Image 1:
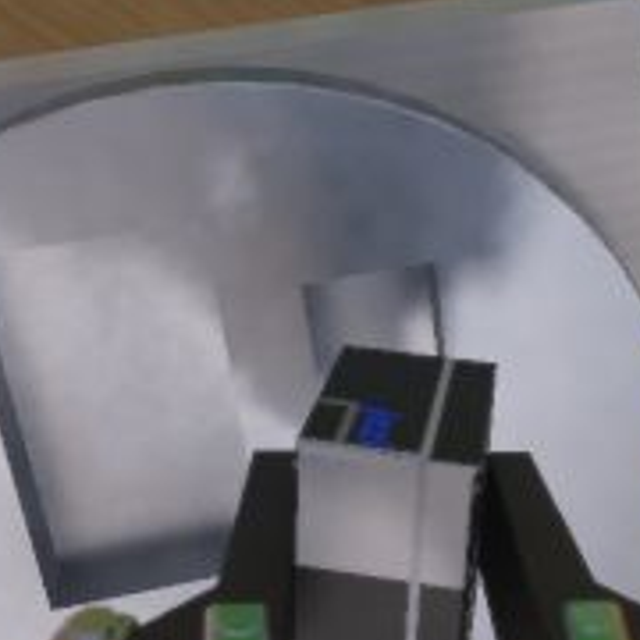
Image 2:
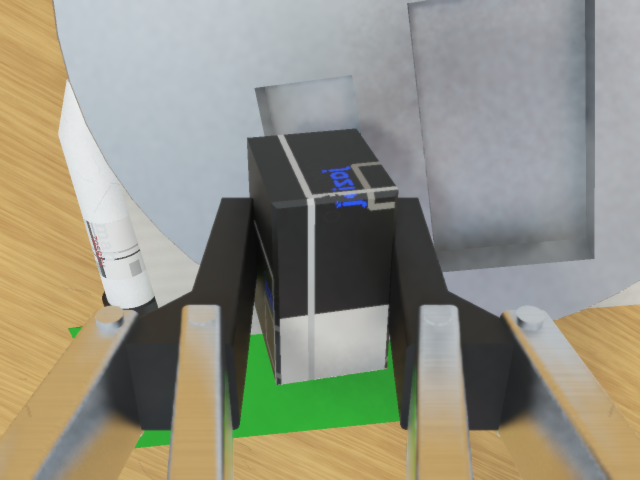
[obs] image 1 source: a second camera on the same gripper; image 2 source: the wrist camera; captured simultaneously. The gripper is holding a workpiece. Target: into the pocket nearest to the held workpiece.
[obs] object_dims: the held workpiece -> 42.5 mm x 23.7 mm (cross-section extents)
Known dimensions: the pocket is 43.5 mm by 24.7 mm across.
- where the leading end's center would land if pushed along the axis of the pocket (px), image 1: (384, 376)

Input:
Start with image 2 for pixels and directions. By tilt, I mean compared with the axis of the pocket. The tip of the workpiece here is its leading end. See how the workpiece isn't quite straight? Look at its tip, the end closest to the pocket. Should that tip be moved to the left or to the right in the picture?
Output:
Right

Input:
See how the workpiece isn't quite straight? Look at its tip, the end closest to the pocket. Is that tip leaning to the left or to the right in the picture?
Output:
Left

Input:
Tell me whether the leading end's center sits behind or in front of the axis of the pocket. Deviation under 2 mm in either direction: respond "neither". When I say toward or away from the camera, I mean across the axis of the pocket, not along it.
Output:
neither
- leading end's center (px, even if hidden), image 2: (302, 218)
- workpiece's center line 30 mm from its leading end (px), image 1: (378, 596)

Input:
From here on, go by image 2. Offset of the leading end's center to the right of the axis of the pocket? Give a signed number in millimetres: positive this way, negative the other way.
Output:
-0.2
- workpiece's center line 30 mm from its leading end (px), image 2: (333, 292)
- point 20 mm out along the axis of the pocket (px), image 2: (308, 195)
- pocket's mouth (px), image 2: (317, 161)
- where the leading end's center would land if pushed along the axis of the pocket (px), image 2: (316, 163)
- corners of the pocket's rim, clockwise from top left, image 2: (254, 87), (352, 75), (375, 230), (286, 238)
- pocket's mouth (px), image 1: (382, 377)
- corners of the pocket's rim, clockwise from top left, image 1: (300, 285), (435, 262), (457, 462), (333, 487)
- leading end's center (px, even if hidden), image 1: (412, 472)
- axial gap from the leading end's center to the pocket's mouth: 31.2 mm

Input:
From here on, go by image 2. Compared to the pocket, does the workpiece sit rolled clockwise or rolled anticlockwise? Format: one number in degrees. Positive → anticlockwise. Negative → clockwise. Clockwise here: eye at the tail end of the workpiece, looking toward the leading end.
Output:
-9.7

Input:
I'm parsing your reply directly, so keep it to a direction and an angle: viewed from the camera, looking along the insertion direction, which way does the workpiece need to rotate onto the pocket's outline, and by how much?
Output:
counterclockwise 9.7°
